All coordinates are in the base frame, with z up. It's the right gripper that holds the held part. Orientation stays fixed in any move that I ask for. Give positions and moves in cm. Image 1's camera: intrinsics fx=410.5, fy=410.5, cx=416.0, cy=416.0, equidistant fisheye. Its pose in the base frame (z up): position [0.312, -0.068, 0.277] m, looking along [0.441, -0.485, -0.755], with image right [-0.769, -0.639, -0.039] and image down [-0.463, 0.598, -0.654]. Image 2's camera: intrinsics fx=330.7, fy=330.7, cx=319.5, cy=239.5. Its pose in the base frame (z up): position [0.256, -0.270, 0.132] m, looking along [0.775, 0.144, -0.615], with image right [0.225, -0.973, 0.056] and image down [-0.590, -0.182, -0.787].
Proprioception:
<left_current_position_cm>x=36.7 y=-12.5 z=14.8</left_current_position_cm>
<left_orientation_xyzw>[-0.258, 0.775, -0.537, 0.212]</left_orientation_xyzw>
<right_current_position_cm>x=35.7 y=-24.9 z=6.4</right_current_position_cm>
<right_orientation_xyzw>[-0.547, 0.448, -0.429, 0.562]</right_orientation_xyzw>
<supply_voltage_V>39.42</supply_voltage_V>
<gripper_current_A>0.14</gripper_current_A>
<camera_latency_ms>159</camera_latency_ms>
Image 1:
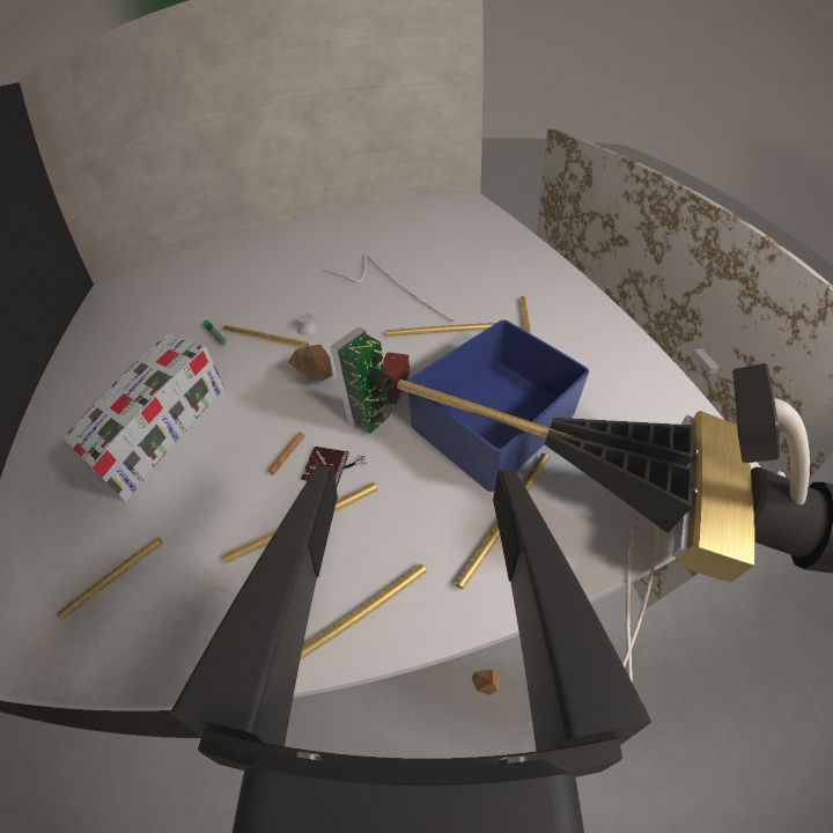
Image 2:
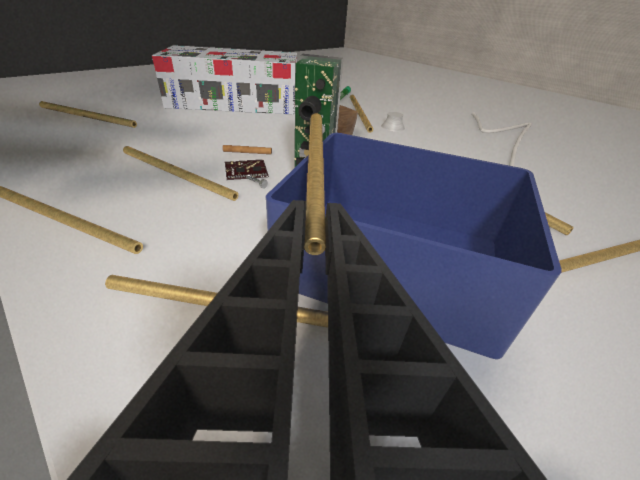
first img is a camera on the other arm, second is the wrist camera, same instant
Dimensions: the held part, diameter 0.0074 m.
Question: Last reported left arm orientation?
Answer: [-0.258, 0.775, -0.537, 0.212]
